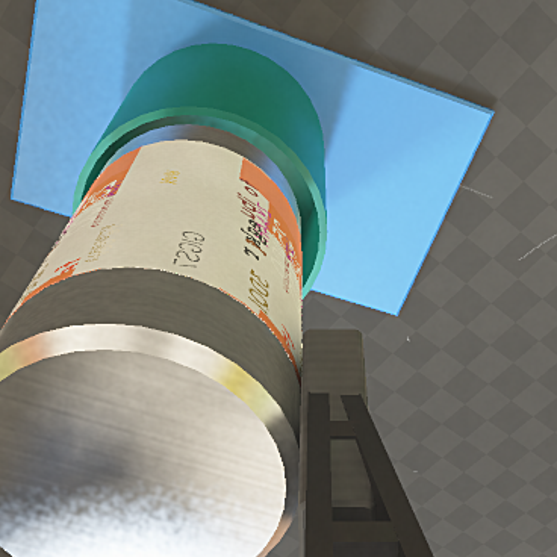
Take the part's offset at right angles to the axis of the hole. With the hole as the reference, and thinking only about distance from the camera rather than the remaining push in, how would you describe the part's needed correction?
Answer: Further from the camera
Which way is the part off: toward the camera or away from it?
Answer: Toward the camera, 6.2 mm.
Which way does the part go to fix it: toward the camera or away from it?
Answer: Away from the camera, 6.2 mm.
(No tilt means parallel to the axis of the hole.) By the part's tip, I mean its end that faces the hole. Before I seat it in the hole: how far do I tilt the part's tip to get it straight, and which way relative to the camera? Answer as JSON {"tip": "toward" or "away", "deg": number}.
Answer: {"tip": "toward", "deg": 3.2}
